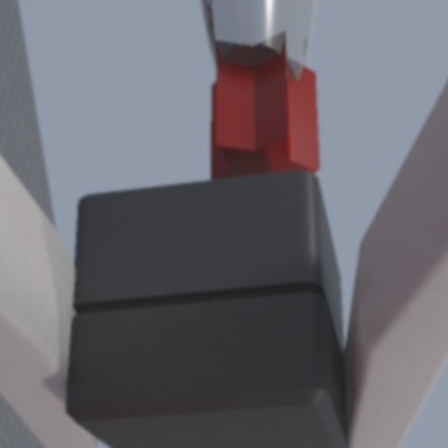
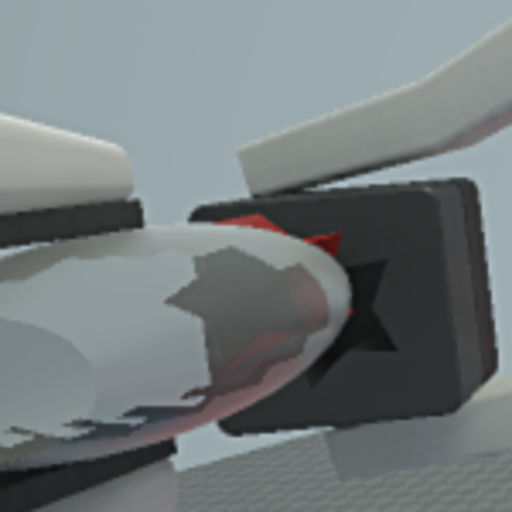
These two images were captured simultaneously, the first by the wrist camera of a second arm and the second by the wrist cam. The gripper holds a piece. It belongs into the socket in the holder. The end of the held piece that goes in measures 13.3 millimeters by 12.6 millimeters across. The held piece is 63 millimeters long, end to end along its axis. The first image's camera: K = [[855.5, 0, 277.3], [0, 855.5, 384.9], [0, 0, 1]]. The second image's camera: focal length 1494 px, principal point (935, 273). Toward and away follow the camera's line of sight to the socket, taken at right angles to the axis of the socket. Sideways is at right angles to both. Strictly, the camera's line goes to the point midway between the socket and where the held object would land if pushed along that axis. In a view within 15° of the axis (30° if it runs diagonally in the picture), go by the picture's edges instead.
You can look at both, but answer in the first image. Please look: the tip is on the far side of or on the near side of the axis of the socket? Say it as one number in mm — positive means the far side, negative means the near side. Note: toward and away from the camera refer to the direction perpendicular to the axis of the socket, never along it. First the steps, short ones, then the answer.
The first image: tip at (261, 168), socket at (221, 241)
The second image: tip at (291, 277), socket at (326, 312)
Let g be the gap along the axis, d the offset away from the first image's camera, and s the offset to the right in the first image
s ≈ 4.7 mm
In the first image it looks 8.4 mm out along the axis: 0.88 g - 0.48 d + 0.01 s = 8.4
In the second image it looks 1.4 mm out along the axis: 0.3 g + 0.95 d - 0.13 s = 1.4
Solving: g = 9.1 mm, d = -0.8 mm
=> -0.8
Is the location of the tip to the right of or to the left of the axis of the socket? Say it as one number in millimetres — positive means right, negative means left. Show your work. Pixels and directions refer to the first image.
Tip at (261, 168), socket at (221, 241)
Gap along the axis ≈ 9.2 mm
Pushed straight in, it lands at (262, 238)
Its miss has a component of 41.7 px right
Scale that way ≈ 8.83 px/mm
Offset = 41.7 / 8.83 = 4.7 mm
=> 4.7
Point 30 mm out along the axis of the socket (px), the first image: (220, 29)
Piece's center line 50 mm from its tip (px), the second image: (60, 358)
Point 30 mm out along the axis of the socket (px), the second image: (227, 357)
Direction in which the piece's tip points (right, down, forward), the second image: [-0.11, -0.11, 0.99]
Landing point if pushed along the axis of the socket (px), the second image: (318, 268)
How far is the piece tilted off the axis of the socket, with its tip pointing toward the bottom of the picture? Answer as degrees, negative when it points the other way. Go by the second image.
0
